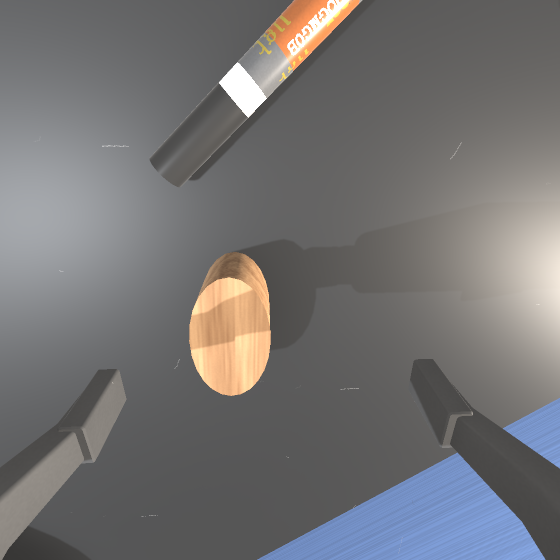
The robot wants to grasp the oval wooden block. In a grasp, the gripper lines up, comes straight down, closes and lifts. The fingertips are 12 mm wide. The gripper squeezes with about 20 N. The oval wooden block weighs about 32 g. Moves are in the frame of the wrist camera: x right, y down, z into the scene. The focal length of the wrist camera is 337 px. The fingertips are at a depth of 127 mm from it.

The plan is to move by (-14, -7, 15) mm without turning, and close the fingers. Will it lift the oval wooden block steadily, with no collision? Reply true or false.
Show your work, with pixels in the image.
Open fingertips: (107, 355) and (364, 347)
Their height above the table: 39 mm
Way in: clear.
Between the pads: nothing. They close 8 mm short of it.
Answer: false

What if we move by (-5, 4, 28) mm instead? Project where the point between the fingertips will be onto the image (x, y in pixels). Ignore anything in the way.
(260, 369)

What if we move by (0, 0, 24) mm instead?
(270, 363)

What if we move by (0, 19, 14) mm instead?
(270, 415)

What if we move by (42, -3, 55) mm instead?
(350, 343)

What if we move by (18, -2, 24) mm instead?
(311, 359)

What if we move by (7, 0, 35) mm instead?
(287, 358)

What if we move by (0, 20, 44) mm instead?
(272, 393)
